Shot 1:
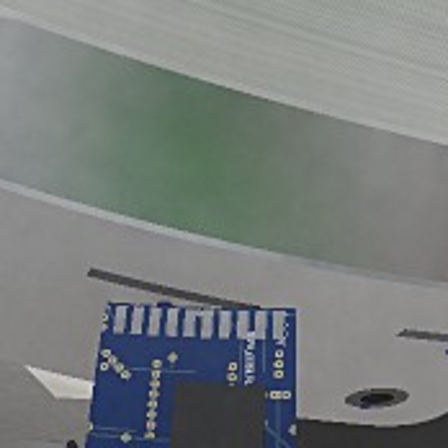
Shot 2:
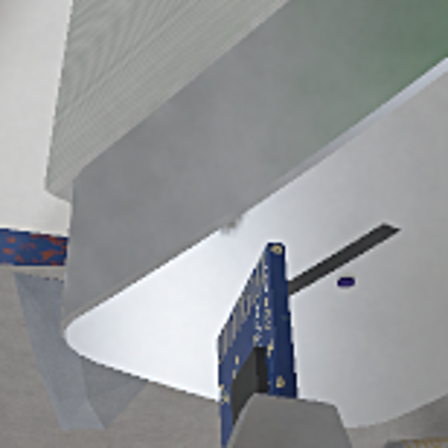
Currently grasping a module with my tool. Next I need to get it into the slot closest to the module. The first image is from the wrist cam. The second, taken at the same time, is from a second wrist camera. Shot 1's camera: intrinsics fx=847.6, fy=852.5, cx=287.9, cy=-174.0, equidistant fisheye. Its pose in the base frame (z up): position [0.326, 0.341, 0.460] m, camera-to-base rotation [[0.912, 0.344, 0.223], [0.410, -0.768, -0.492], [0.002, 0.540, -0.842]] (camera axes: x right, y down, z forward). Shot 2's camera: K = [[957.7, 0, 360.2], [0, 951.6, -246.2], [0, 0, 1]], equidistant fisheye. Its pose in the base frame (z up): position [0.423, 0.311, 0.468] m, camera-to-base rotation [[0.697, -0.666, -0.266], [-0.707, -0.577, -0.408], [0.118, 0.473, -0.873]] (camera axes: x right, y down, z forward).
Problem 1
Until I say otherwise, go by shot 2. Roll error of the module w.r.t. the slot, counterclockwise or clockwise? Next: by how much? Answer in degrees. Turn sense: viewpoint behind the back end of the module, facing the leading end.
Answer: counterclockwise, 25.7°
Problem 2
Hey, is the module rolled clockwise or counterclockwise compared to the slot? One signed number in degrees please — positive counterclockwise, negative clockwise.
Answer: 25.7
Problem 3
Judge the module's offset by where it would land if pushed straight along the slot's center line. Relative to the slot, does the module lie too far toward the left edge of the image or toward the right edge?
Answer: It lies too far toward the left edge.
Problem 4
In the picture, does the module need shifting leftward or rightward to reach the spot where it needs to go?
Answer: It needs shifting rightward.
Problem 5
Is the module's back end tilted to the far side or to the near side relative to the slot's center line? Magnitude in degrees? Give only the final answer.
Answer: far side, 0.8°
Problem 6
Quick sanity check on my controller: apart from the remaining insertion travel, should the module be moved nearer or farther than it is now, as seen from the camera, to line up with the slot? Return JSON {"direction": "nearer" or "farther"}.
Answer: {"direction": "farther"}
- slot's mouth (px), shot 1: [174, 292]
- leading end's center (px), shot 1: [200, 309]
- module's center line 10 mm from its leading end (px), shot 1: [194, 387]
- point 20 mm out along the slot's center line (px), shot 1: [162, 435]
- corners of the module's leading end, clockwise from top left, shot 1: [105, 301], [296, 307], [296, 313], [108, 306]
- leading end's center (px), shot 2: [247, 294]
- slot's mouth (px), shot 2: [319, 271]
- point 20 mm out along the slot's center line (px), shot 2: [337, 428]
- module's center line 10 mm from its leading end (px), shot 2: [253, 379]
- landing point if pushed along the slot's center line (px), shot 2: [244, 241]
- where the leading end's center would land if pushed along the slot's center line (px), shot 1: [203, 259]
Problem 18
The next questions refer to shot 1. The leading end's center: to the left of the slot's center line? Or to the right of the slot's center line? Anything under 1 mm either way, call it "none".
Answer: right
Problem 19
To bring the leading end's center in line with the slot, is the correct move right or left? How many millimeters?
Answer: left, 3.3 mm
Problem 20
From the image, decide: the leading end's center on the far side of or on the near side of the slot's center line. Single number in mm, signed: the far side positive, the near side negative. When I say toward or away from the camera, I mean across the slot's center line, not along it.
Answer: -10.4
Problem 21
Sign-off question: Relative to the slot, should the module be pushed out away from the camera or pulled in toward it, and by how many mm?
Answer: Out away from the camera, 10.4 mm
